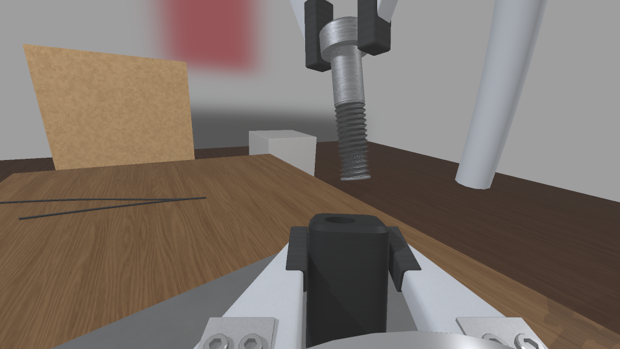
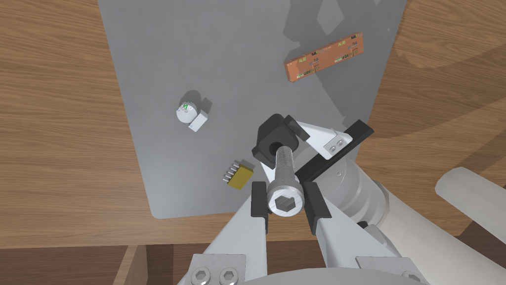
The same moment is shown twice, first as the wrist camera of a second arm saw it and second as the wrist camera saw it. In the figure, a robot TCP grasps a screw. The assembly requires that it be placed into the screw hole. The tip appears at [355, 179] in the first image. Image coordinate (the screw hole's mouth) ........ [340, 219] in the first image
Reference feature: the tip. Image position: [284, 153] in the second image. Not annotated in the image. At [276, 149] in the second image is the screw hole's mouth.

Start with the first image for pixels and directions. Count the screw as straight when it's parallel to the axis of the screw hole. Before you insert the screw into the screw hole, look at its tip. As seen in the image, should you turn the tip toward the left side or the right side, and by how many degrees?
The left side, 6 degrees
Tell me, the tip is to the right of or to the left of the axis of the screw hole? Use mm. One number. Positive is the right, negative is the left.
+6
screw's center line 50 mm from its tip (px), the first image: [344, 48]
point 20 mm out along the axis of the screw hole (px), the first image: [341, 169]
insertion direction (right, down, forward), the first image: [-0.02, 1.00, 0.04]
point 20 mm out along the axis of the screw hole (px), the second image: [278, 158]
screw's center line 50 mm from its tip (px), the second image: [285, 194]
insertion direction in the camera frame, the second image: [0.05, -0.32, 0.95]
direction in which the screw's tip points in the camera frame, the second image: [0.13, -0.39, 0.91]
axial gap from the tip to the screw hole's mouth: 16 mm
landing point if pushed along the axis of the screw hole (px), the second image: [282, 145]
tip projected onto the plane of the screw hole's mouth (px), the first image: [354, 220]
